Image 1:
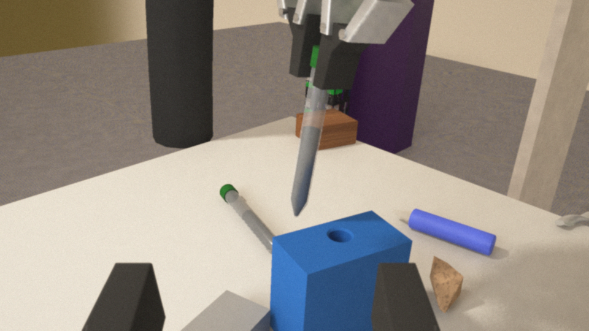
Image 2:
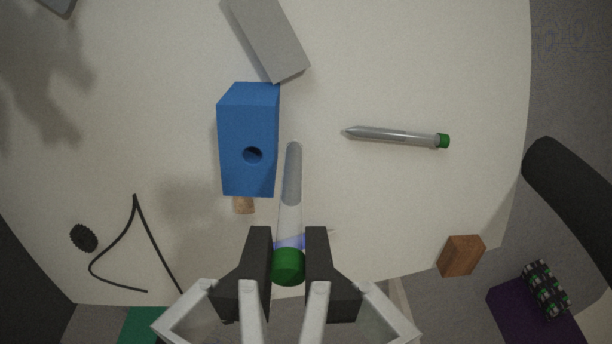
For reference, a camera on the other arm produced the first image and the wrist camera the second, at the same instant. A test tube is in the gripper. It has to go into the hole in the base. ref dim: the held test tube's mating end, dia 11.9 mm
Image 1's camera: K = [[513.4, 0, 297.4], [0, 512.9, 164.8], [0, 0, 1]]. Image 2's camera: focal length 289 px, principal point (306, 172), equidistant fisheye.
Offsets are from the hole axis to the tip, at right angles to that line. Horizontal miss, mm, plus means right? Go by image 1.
-27 mm
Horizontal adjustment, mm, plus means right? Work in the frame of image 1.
27 mm
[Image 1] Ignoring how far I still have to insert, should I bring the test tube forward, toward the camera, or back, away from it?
I should bring it forward.
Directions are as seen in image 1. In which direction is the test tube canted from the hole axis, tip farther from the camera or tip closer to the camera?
Closer
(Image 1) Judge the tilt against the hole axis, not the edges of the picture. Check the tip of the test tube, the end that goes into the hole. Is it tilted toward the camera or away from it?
Toward the camera
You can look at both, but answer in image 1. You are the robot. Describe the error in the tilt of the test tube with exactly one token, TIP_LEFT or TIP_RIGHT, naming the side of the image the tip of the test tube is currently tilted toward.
TIP_LEFT
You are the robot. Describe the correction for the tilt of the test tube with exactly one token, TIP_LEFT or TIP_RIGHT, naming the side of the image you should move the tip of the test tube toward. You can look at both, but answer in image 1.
TIP_RIGHT
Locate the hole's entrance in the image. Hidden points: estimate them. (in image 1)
(340, 234)
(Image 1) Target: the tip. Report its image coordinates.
(295, 216)
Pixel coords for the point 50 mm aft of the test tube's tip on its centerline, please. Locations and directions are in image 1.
(309, 141)
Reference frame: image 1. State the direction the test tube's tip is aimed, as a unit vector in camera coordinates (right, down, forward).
[-0.16, 0.91, 0.39]
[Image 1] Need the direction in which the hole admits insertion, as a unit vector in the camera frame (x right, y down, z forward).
[-0.05, 0.90, 0.43]
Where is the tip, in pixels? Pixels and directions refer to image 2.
(294, 140)
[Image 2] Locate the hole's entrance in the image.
(252, 156)
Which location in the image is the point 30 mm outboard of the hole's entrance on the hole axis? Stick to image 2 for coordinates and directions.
(245, 179)
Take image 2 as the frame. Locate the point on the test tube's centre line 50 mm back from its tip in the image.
(291, 189)
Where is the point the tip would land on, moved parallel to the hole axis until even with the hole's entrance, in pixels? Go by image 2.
(294, 140)
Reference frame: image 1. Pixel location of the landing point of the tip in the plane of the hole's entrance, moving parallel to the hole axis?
(295, 216)
